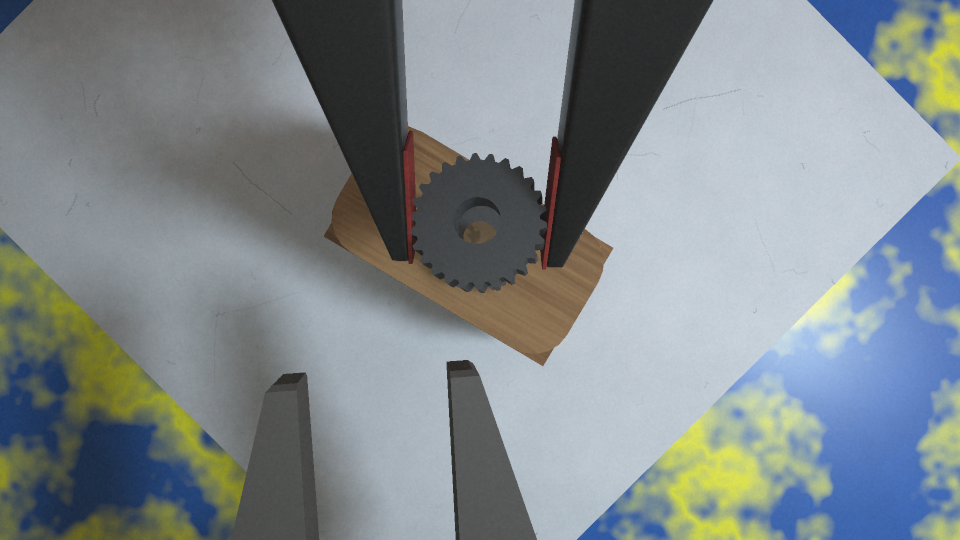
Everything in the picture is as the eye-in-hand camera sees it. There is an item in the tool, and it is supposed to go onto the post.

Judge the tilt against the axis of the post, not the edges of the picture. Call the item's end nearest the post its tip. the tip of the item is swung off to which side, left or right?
right

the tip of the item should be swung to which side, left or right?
left

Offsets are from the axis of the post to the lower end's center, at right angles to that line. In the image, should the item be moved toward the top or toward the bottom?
Bottom

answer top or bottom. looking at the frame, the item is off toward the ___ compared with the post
top

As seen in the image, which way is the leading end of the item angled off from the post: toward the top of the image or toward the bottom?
bottom

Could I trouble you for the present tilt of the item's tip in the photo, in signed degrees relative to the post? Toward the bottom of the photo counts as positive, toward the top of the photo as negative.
+9°
